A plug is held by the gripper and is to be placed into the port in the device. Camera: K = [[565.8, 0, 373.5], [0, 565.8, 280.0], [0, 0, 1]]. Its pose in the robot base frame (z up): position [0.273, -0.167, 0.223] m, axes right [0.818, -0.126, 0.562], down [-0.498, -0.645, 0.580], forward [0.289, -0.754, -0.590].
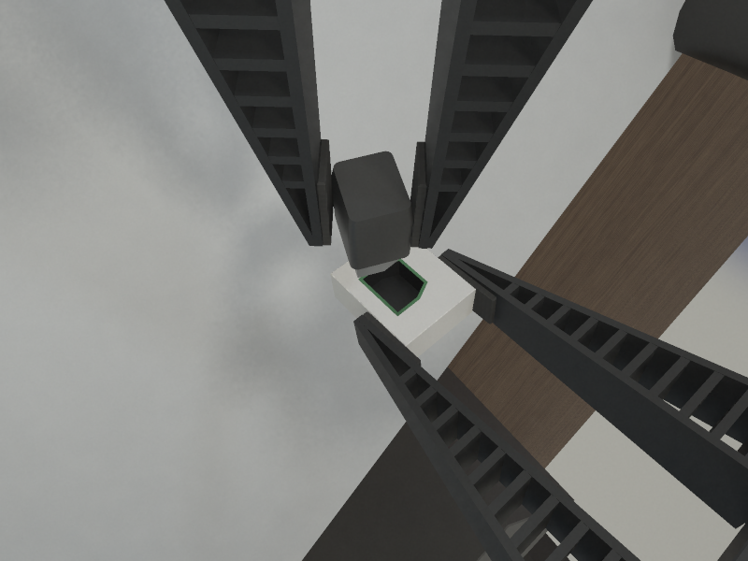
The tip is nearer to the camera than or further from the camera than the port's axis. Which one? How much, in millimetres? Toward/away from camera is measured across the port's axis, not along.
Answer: Nearer, 2.1 mm
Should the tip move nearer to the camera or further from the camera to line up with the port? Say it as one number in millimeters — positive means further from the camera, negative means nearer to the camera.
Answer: +2.1
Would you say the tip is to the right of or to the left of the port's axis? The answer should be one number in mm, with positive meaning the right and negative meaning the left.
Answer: -7.3
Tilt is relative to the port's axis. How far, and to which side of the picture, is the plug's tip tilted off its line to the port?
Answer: 3° to the left
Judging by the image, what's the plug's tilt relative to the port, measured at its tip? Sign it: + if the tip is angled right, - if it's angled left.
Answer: -3°
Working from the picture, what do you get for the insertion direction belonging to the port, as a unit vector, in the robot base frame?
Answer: [0.00, -0.99, -0.13]
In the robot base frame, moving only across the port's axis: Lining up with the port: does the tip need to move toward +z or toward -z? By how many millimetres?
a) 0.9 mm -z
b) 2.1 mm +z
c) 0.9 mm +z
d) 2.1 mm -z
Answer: b
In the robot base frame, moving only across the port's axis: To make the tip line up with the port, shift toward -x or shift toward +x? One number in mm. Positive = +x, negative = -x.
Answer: +7.3
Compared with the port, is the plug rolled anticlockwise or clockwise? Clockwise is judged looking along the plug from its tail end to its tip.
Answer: Clockwise
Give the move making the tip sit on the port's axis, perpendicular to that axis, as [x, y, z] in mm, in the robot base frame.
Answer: [7.3, -0.3, 2.1]
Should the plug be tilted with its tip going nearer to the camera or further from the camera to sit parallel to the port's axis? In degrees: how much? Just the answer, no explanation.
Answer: Nearer, 8°
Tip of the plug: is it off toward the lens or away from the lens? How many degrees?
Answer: Away from the lens, 8°
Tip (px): [371, 248]
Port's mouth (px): [395, 283]
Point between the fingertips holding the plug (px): [371, 225]
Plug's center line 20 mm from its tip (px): [371, 214]
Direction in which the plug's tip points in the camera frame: [0.00, 0.44, 0.90]
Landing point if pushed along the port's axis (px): [375, 289]
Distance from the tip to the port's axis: 7.6 mm
